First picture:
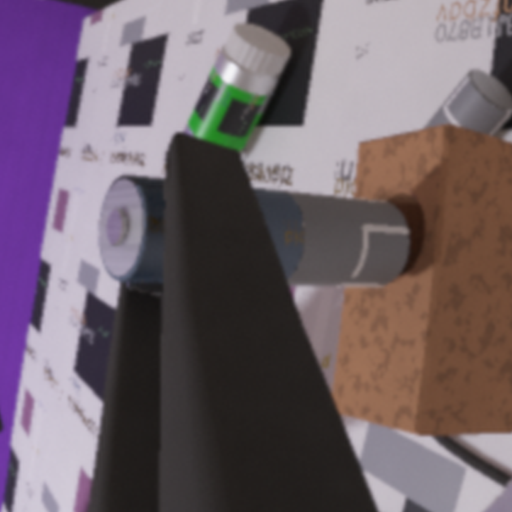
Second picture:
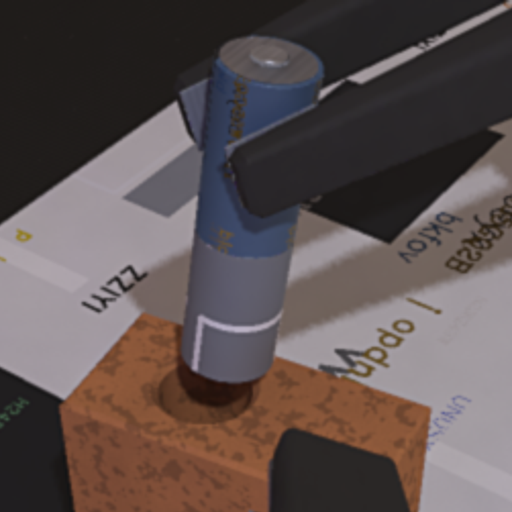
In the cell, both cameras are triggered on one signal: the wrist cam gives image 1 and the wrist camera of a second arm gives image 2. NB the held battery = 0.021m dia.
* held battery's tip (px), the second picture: [227, 354]
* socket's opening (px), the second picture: [205, 386]
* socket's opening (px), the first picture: [392, 234]
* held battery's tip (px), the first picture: [378, 243]
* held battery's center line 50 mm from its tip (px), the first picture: [206, 233]
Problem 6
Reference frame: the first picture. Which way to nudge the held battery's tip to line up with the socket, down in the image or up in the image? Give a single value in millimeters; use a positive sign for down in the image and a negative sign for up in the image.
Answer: -3
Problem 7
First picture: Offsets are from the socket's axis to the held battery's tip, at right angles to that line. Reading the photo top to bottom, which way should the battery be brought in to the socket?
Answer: Toward the top
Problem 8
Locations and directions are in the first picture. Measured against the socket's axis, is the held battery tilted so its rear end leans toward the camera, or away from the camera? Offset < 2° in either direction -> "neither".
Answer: toward
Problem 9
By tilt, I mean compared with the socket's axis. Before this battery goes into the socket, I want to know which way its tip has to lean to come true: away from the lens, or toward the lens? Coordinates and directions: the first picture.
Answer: Toward the lens
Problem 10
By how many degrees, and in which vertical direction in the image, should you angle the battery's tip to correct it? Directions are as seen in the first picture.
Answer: 4° down
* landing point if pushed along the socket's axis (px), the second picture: [227, 379]
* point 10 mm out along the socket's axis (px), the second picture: [203, 352]
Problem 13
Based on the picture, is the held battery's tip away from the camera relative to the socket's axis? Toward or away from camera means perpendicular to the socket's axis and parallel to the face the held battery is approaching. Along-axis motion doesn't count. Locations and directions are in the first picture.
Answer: no
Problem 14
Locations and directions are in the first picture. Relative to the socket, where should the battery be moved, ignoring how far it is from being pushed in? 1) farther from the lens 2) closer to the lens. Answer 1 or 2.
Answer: 1
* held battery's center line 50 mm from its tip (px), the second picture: [255, 154]
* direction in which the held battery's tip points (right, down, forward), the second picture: [-0.14, 0.72, 0.68]
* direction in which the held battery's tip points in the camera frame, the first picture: [0.87, 0.08, 0.48]
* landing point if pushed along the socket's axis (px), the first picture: [402, 247]
